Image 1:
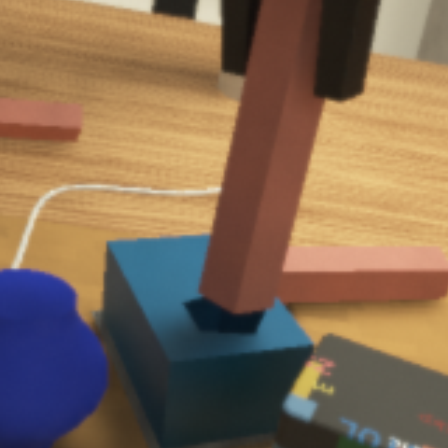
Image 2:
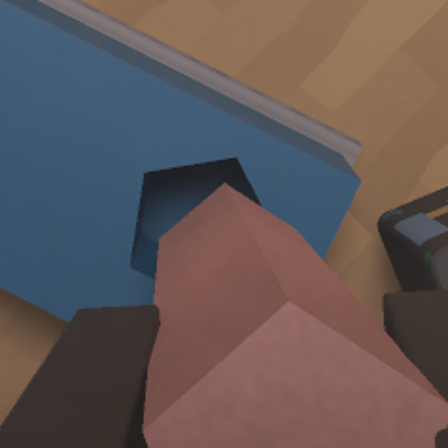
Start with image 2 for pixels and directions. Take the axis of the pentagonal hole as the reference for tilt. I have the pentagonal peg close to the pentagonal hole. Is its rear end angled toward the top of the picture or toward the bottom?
Top

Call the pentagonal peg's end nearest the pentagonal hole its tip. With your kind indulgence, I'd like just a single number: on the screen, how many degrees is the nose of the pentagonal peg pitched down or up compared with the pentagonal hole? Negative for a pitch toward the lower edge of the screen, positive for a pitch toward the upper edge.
-5°

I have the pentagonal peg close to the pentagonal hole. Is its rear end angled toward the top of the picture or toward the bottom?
Top

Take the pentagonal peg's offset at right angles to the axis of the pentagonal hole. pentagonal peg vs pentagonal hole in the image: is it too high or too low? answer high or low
low

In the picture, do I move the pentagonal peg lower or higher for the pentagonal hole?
Move it higher in the picture.

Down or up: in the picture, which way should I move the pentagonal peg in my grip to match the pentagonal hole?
up

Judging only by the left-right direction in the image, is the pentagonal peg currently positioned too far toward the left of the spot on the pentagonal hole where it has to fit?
No

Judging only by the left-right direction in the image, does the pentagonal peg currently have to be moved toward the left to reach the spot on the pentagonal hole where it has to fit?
Yes

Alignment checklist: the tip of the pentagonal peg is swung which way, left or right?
left
